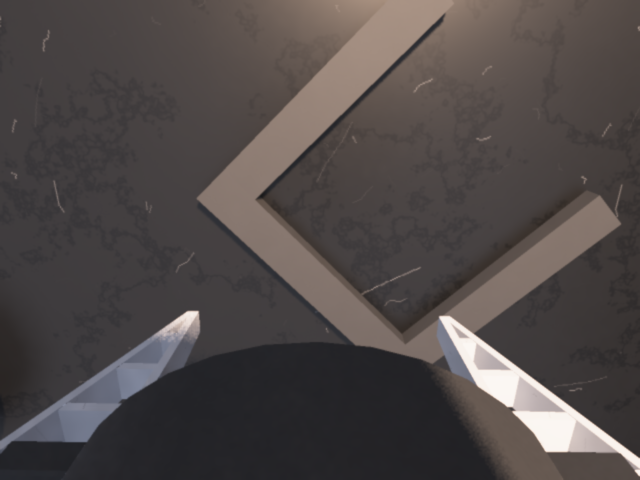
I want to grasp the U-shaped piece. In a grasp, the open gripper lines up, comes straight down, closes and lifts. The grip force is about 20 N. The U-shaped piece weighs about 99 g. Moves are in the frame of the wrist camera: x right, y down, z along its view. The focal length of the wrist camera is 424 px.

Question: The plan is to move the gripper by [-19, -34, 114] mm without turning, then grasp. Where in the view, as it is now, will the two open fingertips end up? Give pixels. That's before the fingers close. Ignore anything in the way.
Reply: [224, 219] and [345, 222]

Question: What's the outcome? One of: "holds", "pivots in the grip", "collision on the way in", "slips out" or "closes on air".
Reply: collision on the way in

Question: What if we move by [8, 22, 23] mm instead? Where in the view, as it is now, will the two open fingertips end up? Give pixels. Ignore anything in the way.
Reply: [242, 373] and [442, 377]

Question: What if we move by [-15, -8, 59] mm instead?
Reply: [203, 273] and [362, 277]

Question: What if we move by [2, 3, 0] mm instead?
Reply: [205, 331] and [443, 336]

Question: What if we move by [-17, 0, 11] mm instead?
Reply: [154, 314] and [371, 318]

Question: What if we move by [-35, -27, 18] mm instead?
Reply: [105, 226] and [312, 230]

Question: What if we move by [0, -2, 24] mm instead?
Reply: [219, 301] and [418, 305]
